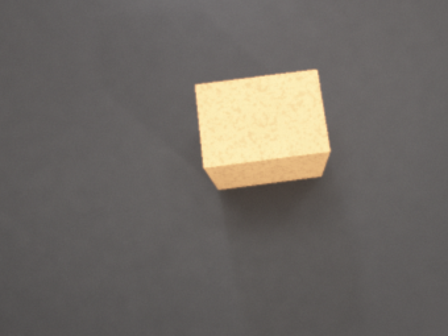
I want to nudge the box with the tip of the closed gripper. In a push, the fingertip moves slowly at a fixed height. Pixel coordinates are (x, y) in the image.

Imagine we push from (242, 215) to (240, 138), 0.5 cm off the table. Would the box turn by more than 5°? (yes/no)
yes
